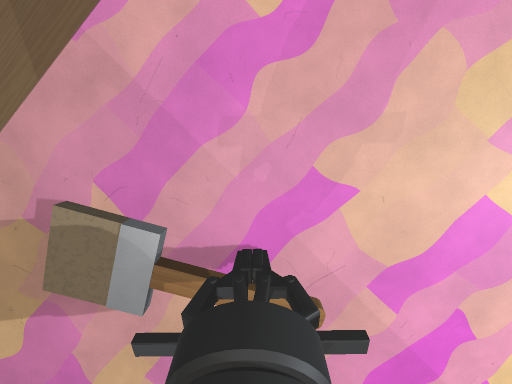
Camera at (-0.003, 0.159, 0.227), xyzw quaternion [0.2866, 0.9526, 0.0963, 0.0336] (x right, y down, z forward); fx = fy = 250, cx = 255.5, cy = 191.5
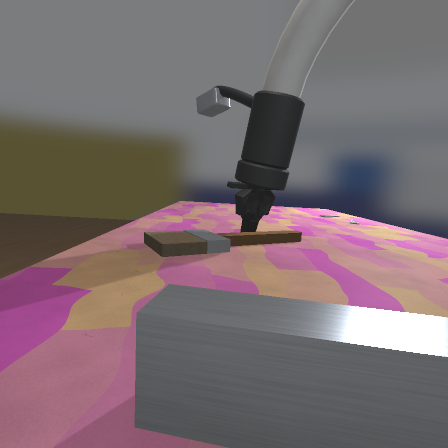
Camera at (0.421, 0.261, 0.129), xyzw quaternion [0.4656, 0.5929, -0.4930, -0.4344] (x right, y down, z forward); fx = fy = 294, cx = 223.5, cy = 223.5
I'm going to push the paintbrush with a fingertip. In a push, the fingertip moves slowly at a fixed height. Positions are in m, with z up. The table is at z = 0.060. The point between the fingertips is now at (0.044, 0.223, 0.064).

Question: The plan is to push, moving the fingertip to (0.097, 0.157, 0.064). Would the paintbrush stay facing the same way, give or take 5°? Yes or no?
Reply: No

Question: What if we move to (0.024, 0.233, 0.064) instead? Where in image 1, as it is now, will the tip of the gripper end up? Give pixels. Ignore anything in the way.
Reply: (285, 251)

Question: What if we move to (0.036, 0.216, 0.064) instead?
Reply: (256, 241)
